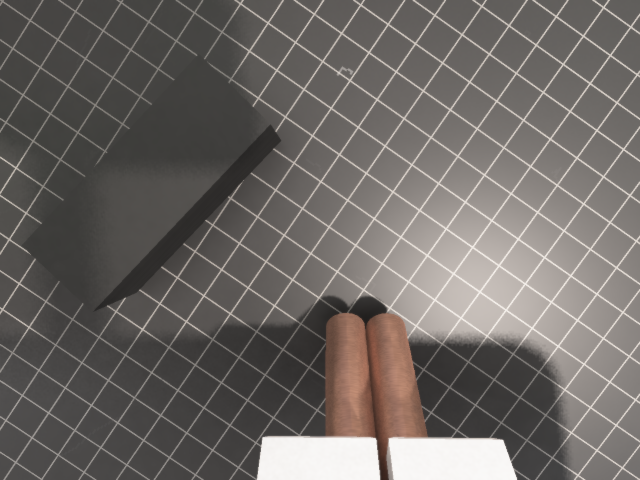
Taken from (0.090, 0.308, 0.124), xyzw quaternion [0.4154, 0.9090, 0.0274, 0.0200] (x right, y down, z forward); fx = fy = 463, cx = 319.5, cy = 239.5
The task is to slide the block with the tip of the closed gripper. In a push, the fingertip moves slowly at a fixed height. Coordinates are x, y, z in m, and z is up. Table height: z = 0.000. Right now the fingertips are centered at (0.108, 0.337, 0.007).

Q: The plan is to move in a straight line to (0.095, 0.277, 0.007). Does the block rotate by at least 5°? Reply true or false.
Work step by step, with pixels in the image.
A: The push goes from (364, 337) to (220, 144).
In the image, it goes mostly up.
The center of mass is at (163, 188). Projected to the push's height, it's at (170, 189).
The push's line passes right of the center of mass.
Pushing up, right of the center of mass, turns it counterclockwise.
Answer: true
